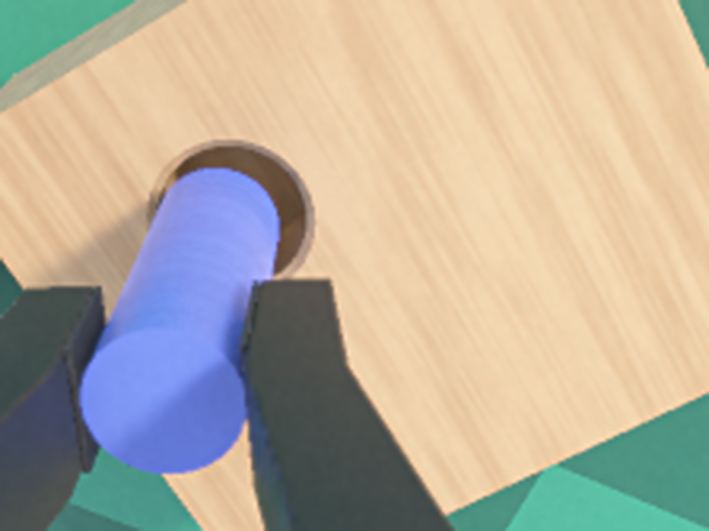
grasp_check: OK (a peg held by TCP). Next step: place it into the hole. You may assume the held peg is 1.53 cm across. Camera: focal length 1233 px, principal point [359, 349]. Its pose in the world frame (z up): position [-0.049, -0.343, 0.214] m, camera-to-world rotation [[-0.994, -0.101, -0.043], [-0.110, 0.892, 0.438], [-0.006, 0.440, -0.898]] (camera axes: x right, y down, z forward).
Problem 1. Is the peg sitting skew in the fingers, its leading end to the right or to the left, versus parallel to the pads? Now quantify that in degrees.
0°

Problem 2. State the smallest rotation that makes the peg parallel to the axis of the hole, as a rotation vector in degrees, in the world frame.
[0, 0, 0]

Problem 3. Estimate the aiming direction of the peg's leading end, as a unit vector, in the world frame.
[0.00, 0.00, -1.00]

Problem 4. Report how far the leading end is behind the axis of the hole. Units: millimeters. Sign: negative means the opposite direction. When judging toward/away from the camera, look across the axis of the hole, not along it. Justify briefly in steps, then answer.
Leading end at [218, 226], hole at [231, 221]
Gap along the axis ≈ 1.7 mm
Pushed straight in, it lands at [219, 221]
Its miss has a component of 3.8 px away from the viewer
Scale that way ≈ 7.32 px/mm
Offset = 3.8 / 7.32 = 0.5 mm
=> 0.5

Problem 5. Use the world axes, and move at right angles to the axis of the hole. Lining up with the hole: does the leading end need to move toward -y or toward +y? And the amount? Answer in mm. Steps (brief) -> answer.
Move to the right ≈ 1.4 mm, along [-0.98, 0.21, 0.00]
Move away from the viewer ≈ -0.5 mm, along [0.21, 0.98, 0.00]
y: 1.4 × 0.21 + -0.5 × 0.98 = -0.2 mm
=> -y, 0.2 mm

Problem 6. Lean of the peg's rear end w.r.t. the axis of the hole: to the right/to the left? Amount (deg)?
0°

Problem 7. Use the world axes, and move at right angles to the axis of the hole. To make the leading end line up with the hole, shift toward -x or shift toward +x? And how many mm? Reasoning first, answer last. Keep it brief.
Move to the right ≈ 1.4 mm, along [-0.98, 0.21, 0.00]
Move away from the viewer ≈ -0.5 mm, along [0.21, 0.98, 0.00]
x: 1.4 × -0.98 + -0.5 × 0.21 = -1.5 mm
=> -x, 1.5 mm
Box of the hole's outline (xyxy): [156, 149, 306, 290]
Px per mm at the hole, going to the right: 7.9
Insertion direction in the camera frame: [0.01, -0.44, 0.90]
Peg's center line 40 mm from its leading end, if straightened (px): [173, 370]
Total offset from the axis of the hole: 1.5 mm
